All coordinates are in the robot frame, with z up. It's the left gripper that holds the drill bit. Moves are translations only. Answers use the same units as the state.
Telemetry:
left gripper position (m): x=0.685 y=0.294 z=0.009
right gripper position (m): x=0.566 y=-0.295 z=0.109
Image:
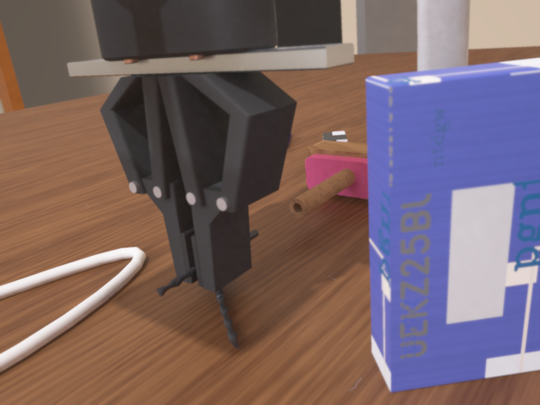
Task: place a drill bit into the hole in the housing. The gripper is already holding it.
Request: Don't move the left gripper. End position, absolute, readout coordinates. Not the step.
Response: x=0.685 y=0.294 z=0.009
